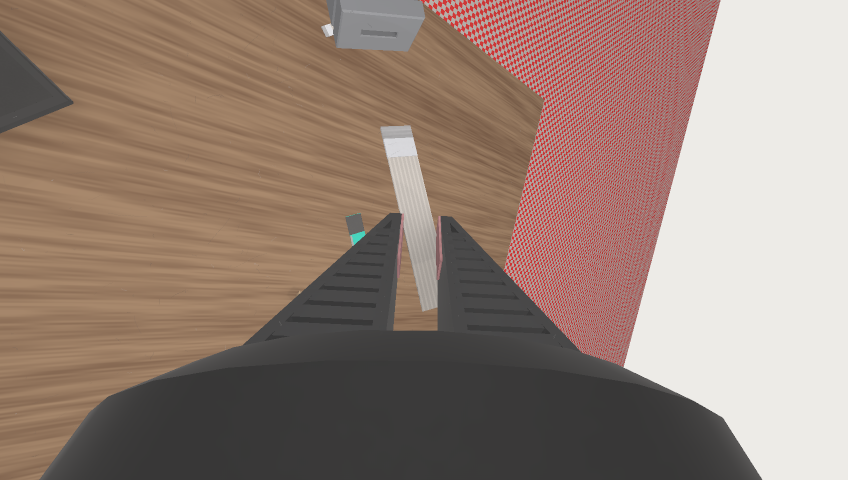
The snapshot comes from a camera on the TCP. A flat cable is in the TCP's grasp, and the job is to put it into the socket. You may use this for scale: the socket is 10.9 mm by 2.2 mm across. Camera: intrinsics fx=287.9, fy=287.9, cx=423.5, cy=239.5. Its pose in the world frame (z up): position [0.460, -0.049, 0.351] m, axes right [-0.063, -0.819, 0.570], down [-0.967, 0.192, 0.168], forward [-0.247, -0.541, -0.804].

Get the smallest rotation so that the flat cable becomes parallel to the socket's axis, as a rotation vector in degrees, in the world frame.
[1, -8, 3]
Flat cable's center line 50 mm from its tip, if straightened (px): (427, 283)
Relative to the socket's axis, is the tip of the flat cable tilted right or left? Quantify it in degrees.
Left, 2 degrees
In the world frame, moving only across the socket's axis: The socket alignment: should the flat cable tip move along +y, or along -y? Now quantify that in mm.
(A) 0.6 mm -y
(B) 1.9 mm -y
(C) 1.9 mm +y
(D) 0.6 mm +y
D
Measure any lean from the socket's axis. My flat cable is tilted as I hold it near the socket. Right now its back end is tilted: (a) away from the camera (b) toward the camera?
b
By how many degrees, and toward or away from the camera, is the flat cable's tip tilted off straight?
9 degrees, away from the camera.
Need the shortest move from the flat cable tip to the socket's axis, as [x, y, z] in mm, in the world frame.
[0.6, 0.6, 2.6]
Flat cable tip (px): (395, 126)
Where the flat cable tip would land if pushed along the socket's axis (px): (377, 40)
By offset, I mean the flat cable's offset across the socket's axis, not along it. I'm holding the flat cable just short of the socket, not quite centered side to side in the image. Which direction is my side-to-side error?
Leftward.
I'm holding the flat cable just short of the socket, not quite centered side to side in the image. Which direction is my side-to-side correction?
Rightward.
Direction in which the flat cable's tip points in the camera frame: [-0.23, -0.97, 0.11]
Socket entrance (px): (379, 34)
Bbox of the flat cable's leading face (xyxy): [380, 125, 410, 128]
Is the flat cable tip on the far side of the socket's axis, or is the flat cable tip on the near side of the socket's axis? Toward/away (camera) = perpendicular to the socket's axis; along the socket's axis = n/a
Far side
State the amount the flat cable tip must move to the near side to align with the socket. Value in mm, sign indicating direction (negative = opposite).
2.6
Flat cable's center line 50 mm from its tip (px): (432, 285)
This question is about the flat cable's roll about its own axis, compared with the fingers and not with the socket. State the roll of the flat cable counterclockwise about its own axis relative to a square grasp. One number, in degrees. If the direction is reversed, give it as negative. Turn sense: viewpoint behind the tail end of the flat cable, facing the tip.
-17
